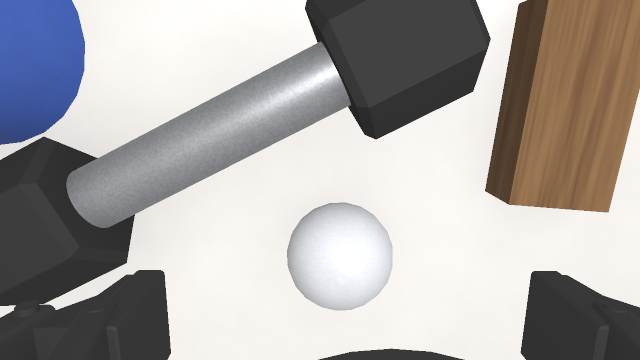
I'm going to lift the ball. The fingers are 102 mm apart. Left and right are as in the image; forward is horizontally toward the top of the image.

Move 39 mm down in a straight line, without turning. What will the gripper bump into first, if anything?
Nothing
